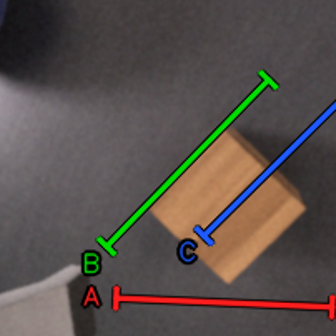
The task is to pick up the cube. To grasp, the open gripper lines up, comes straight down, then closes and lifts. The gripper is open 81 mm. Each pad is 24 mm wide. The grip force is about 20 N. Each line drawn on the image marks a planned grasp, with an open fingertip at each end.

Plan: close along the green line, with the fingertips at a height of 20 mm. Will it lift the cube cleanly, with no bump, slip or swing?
Yes
